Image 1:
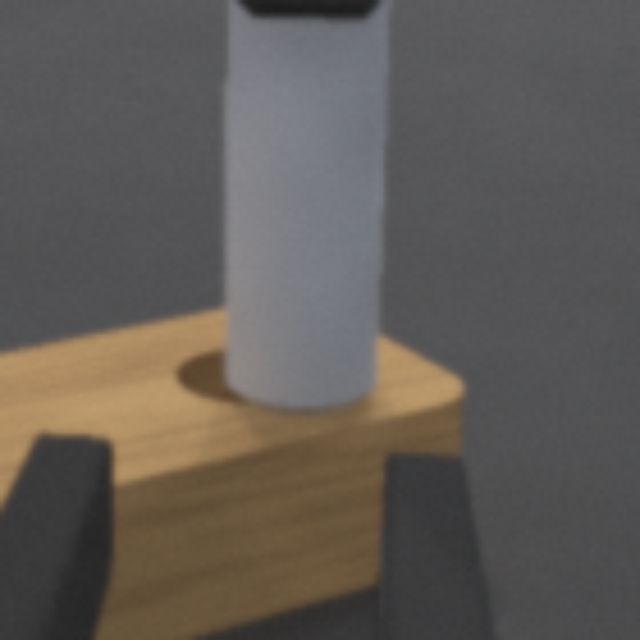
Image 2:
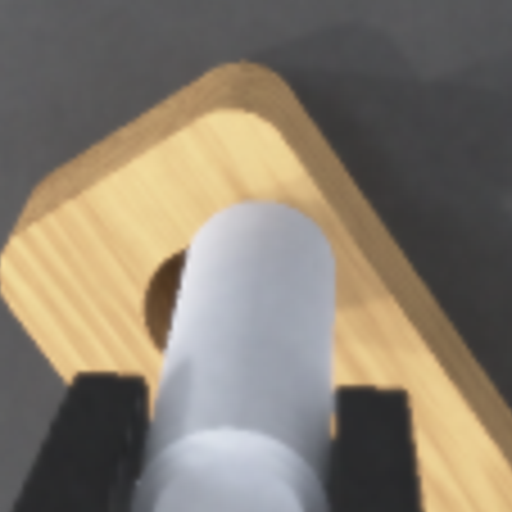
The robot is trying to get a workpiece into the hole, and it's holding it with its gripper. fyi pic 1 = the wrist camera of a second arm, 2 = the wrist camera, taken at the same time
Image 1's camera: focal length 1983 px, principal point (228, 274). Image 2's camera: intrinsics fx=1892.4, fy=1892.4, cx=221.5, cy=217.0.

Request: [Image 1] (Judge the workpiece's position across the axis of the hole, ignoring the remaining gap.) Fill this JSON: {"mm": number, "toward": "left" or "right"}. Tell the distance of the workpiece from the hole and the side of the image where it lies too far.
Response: {"mm": 6.1, "toward": "right"}
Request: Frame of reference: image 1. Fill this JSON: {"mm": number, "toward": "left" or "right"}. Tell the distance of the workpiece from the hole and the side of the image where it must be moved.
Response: {"mm": 6.1, "toward": "left"}
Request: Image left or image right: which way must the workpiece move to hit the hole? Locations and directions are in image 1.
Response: Image left
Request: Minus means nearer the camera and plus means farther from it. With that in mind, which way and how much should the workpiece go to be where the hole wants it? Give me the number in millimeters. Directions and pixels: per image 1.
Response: +5.5 mm
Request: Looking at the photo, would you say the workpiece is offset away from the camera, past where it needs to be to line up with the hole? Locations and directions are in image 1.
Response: No
